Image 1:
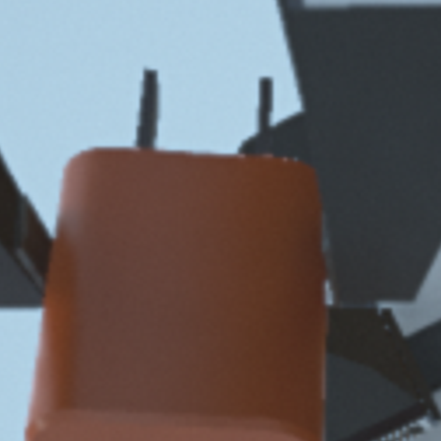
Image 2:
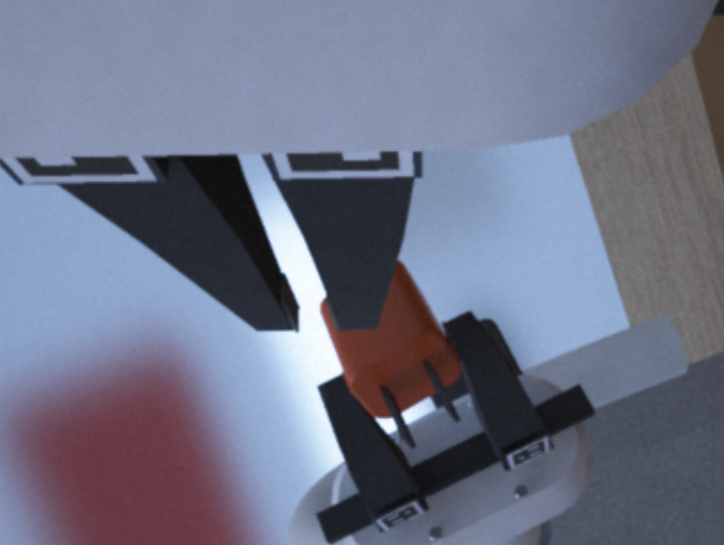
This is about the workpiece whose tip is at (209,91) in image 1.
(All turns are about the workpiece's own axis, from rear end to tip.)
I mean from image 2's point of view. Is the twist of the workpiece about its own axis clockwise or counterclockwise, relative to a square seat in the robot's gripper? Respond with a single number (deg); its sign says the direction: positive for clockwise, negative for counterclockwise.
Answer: -7
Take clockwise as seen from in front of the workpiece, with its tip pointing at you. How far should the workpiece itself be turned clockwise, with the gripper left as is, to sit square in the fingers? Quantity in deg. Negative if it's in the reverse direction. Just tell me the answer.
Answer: +7
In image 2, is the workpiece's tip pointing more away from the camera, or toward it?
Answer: toward
